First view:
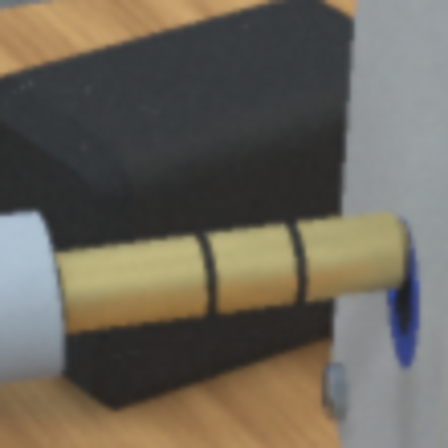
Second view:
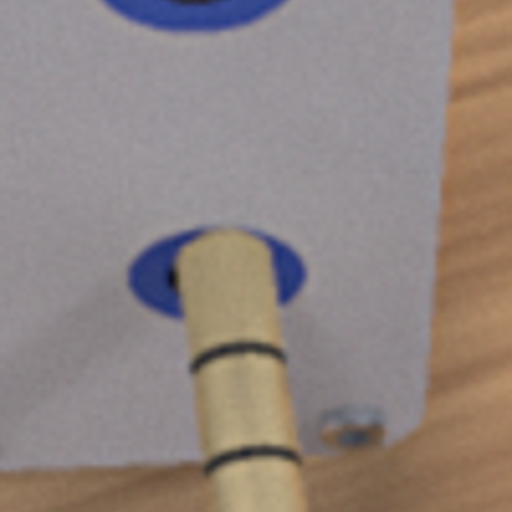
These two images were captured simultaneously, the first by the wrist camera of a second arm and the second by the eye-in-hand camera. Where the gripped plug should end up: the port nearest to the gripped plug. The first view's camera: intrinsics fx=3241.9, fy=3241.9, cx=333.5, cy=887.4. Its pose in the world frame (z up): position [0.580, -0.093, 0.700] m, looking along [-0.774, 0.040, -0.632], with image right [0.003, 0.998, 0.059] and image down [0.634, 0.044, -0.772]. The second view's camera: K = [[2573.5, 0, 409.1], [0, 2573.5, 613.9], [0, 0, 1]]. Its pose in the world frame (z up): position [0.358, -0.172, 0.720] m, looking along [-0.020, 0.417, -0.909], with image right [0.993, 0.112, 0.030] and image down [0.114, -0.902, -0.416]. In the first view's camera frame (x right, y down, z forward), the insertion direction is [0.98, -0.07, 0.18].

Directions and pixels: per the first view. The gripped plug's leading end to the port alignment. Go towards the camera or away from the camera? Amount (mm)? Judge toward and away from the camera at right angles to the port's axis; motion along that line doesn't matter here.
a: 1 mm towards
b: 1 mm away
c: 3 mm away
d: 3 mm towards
c
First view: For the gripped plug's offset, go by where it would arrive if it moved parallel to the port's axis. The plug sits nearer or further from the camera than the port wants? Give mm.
Nearer, 3 mm.
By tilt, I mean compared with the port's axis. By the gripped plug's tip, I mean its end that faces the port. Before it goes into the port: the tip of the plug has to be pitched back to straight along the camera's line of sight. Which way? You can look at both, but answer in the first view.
Toward the lens
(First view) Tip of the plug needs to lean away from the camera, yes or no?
No
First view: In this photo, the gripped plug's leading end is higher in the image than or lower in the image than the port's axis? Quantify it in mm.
Higher, 4 mm
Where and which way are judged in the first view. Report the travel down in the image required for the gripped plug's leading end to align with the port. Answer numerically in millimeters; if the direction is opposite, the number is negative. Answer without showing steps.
4
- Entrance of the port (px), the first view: [403, 294]
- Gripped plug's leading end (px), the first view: [404, 248]
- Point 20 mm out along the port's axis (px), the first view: [166, 303]
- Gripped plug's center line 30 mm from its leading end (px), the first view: [47, 294]
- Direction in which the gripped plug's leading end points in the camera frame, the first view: [0.97, -0.16, 0.20]
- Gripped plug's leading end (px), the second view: [221, 245]
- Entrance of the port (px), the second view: [217, 276]
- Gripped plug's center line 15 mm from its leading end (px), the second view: [249, 445]
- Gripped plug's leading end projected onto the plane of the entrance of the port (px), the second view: [221, 240]
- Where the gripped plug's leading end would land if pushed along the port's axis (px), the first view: [408, 248]
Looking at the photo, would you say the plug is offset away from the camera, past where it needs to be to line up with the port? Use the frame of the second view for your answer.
No
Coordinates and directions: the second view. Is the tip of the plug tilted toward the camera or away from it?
toward
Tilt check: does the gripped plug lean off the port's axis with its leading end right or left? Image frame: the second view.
Left
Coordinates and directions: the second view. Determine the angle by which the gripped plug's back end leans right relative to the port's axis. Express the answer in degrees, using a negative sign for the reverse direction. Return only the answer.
4
